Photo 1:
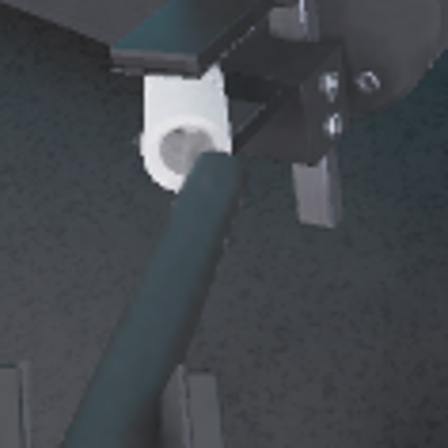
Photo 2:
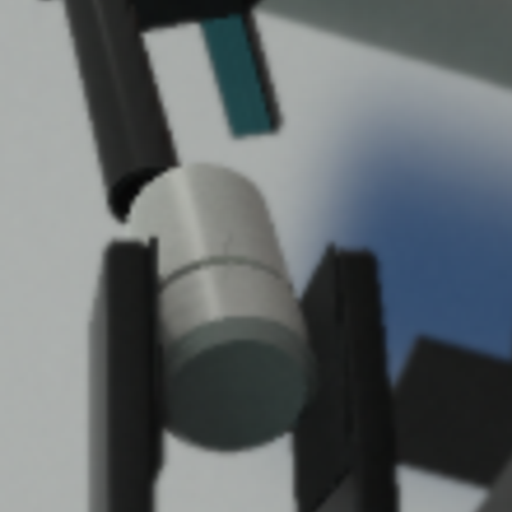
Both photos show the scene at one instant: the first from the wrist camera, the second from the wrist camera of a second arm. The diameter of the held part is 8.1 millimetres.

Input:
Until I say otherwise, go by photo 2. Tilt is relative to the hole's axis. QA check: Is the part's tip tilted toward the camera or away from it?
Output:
The tip is tilted 13.1° away from the camera.
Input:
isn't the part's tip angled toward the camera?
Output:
no
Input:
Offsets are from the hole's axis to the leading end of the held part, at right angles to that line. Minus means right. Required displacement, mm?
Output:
-4.1 mm
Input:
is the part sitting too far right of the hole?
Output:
no
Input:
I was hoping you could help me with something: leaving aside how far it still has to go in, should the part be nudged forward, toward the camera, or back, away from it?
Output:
forward
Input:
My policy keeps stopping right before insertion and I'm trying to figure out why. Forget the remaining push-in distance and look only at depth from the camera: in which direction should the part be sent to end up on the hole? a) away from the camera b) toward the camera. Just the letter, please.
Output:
b
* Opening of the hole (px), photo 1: (187, 154)
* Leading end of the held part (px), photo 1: (218, 176)
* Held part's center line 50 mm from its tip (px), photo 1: (124, 402)
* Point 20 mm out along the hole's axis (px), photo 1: (191, 229)
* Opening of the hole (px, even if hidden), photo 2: (198, 227)
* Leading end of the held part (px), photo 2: (147, 198)
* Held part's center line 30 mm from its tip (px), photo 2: (104, 26)
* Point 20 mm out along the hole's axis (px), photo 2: (174, 128)
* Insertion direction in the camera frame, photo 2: [-0.03, 0.60, -0.80]
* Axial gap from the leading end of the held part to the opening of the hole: 12.8 mm
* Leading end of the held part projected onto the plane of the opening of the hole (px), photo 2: (160, 267)
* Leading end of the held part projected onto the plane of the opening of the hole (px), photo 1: (213, 132)
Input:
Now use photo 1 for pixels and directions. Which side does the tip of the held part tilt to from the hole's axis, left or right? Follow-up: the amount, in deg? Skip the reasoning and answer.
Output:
Right, 12.6 deg
